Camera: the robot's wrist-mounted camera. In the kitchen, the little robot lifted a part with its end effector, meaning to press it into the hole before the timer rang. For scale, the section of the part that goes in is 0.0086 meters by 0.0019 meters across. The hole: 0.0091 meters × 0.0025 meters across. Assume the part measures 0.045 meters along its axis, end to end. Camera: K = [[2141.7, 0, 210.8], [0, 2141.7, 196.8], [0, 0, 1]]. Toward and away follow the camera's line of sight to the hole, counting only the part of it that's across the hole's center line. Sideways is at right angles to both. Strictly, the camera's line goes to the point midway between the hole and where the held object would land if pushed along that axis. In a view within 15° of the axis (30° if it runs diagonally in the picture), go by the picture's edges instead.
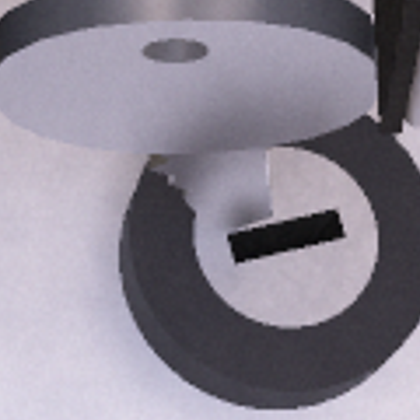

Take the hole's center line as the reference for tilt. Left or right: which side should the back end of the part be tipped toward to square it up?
Right

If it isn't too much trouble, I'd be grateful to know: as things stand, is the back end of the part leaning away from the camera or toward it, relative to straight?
Toward

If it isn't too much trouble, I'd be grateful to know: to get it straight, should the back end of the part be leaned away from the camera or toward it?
Away

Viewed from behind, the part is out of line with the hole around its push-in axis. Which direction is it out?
Clockwise

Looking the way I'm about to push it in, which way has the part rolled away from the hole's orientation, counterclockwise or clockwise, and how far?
Clockwise, 15°.
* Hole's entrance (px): [286, 236]
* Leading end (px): [219, 217]
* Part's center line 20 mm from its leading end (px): [200, 136]
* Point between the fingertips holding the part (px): [183, 44]
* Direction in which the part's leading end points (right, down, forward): [0.07, 0.29, 0.95]

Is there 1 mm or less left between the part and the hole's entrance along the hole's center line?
Yes
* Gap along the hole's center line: 0.4 mm
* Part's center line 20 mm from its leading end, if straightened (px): [262, 136]
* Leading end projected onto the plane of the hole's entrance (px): [218, 219]
